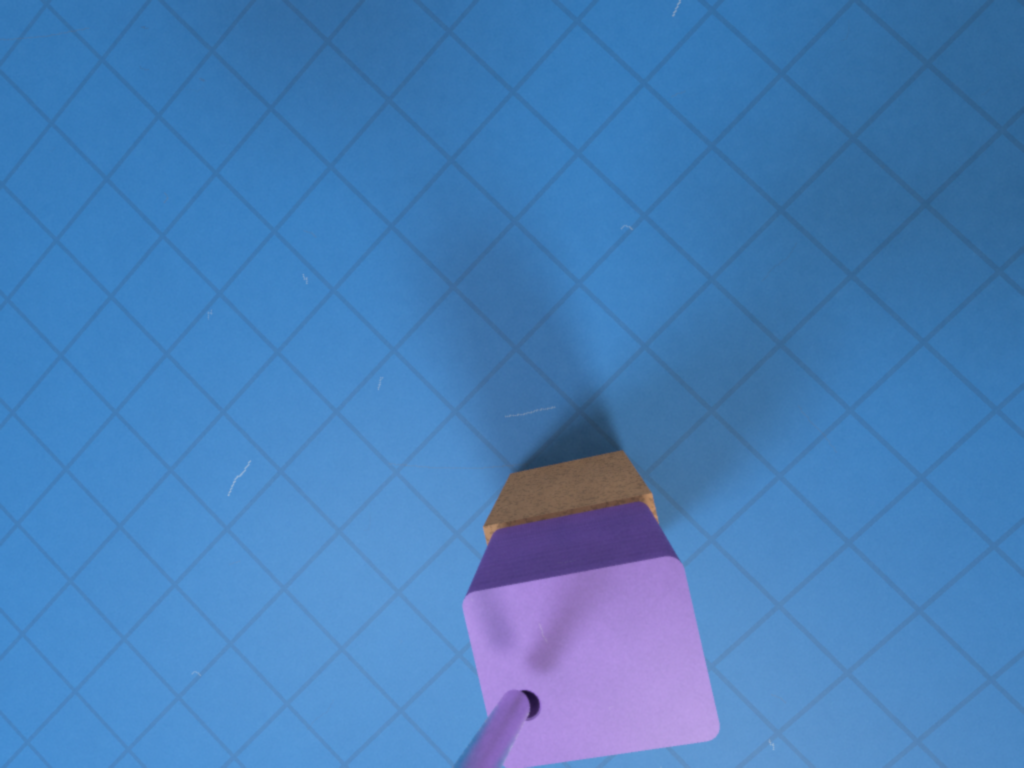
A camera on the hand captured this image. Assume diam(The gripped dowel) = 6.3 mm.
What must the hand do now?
Swing the gripped dowel's rear end 8° right and 16° away from the camera, pivoting on its leading end. Shift the gripped dowel 2.2 mm right and 5.4 mm away from the camera. Then guide it straight in.
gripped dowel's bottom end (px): (514,706)
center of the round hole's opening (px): (525,705)
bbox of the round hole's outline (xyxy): [511, 691, 539, 719]
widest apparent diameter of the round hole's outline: 30 px
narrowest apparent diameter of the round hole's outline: 27 px
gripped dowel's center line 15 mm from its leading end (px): (498,733)
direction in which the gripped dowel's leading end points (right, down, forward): [0.21, 0.26, 0.94]
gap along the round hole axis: 9.0 mm
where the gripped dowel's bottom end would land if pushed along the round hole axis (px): (518,680)
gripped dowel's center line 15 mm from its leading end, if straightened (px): (506,761)
